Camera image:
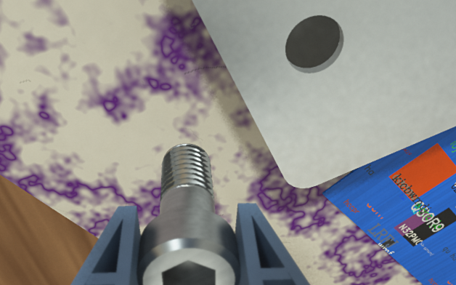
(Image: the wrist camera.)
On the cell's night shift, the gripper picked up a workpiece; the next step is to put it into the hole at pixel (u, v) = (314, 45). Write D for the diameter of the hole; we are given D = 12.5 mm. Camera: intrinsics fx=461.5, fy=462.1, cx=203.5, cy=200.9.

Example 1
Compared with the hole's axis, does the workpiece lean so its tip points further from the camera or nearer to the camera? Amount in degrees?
Further, 2°

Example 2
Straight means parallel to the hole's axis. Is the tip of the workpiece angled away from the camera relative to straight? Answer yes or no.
yes
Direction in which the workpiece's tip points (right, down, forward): [-0.04, -0.61, 0.79]
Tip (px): (186, 163)

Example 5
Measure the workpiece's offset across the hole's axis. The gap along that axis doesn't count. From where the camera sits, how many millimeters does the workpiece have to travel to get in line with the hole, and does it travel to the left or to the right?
34.7 mm, to the right

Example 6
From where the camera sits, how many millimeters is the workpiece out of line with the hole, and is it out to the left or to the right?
34.7 mm, to the left
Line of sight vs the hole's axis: 26°

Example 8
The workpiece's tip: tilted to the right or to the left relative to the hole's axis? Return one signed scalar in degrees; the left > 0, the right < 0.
0
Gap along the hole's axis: 2.9 mm

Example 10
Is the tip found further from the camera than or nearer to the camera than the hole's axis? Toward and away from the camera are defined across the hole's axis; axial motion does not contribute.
Further

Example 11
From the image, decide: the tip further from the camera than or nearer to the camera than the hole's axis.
Further
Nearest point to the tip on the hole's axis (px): (317, 50)
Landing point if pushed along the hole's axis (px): (186, 156)
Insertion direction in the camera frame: [-0.06, -0.63, 0.77]
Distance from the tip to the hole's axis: 39.0 mm
